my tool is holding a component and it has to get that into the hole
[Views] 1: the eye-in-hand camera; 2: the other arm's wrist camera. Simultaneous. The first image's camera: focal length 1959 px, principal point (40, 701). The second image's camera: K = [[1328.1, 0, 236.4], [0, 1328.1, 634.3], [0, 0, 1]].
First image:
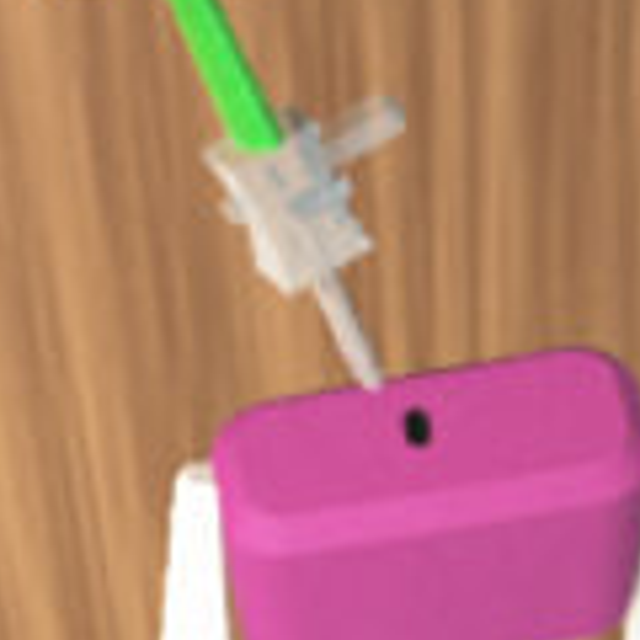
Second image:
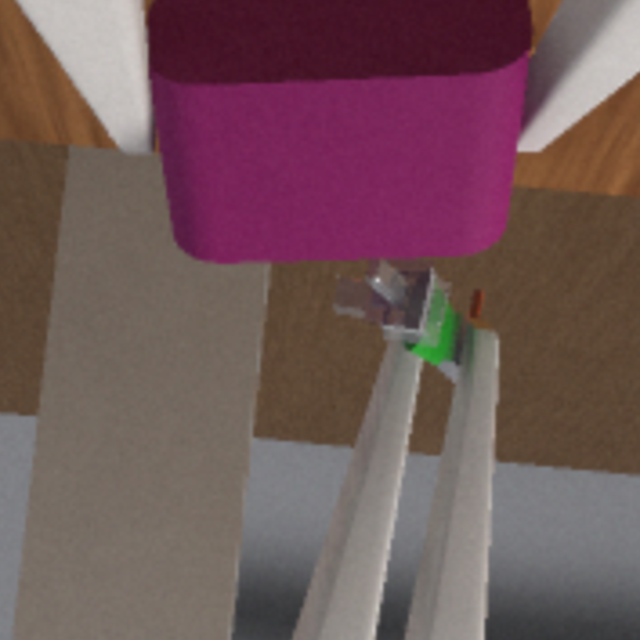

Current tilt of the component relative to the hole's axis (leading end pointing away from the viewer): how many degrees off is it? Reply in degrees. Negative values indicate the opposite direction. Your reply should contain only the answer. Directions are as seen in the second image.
-29
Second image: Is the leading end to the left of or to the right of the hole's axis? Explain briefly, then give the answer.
Leading end at (374, 267), hole at (344, 216)
Gap along the axis ≈ 7.5 mm
Pushed straight in, it lands at (375, 217)
Its miss has a component of 30.7 px to the right
Scale that way ≈ 9.16 px/mm
Offset = 30.7 / 9.16 = 3.4 mm
=> right
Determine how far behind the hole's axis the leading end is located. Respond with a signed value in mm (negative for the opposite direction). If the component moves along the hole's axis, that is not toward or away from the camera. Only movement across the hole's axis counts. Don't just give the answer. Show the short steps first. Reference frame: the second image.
The second image: leading end at (374, 267), hole at (344, 216)
The first image: leading end at (373, 382), hole at (417, 427)
Let g be the gap along the axis, d the offset away from the second image's camera, and s the offset to the right in the second image
s ≈ 3.3 mm
In the second image it looks 5.7 mm out along the axis: 0.73 g - 0.69 d + 0.01 s = 5.7
In the first image it looks 3.7 mm out along the axis: 0.58 g + 0.8 d - 0.13 s = 3.7
Solving: g = 7.5 mm, d = -0.3 mm
=> -0.3
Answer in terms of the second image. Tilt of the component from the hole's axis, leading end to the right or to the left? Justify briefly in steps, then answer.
Leading end at (374, 267)
30 mm back along its center line: (430, 323)
If it were straight, that would be at (370, 429)
The difference has a component of 60.3 px to the right
At about 7.47 px/mm, that's 60.3 / 7.47 = 8.1 mm
Its tail end leans asin(8.1 / 30) = 16° that way, so its leading end points to the left
=> left
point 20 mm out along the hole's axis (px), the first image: (411, 268)
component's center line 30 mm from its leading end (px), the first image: (211, 38)
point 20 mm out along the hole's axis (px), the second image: (344, 339)
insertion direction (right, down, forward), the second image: [-0.07, -0.49, -0.87]
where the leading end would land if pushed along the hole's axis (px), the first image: (377, 438)
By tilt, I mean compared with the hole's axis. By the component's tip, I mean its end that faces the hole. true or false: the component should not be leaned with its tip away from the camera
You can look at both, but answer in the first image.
false
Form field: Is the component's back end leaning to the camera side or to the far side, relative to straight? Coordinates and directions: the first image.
The back end leans 27° to the far side.
